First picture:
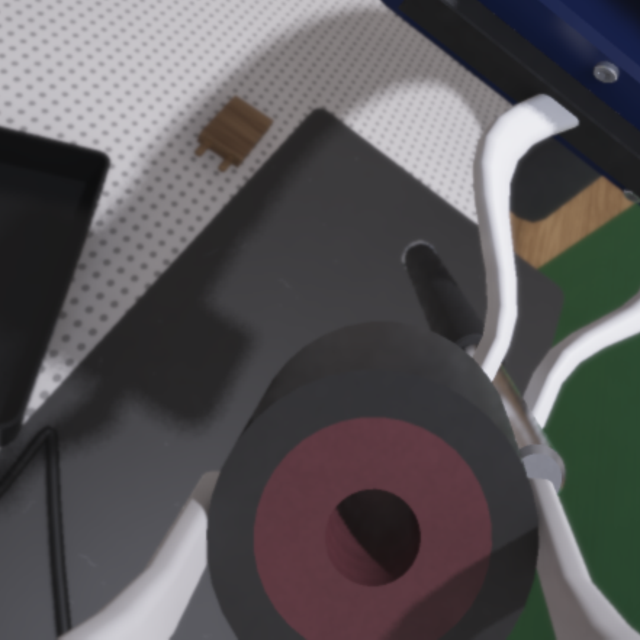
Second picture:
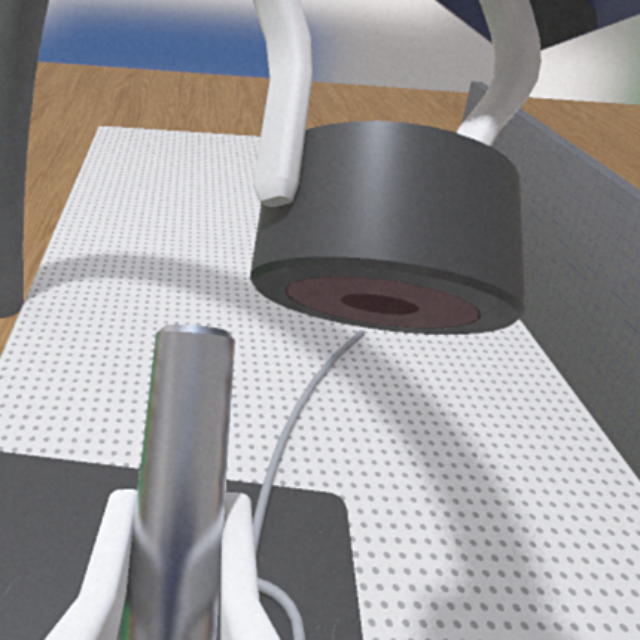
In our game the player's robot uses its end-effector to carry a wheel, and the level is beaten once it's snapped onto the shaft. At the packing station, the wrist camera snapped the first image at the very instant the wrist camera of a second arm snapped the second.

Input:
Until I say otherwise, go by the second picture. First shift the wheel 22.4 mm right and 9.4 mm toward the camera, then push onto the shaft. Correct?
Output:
Not yet. That move goes the wrong way. Tilt the wheel's tail end 5.3° left and 3.2° toward the camera, pivoting on its leading end. Shift the wheel 22.4 mm left and 9.4 mm toward the camera. Then push it straight on.
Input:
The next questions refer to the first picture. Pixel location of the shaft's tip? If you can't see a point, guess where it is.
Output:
x=536, y=479
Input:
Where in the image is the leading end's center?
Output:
x=381, y=450
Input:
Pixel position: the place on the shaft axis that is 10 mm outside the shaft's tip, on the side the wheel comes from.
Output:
x=559, y=523
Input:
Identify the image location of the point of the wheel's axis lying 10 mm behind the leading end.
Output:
x=377, y=494
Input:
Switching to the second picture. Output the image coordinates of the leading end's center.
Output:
x=379, y=304
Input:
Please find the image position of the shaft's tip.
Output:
x=196, y=328
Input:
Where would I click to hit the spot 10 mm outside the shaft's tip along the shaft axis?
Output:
x=203, y=244
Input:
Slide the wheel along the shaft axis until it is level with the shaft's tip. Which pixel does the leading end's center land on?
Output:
x=380, y=350
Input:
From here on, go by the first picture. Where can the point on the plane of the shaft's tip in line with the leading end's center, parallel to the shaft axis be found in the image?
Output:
x=379, y=430
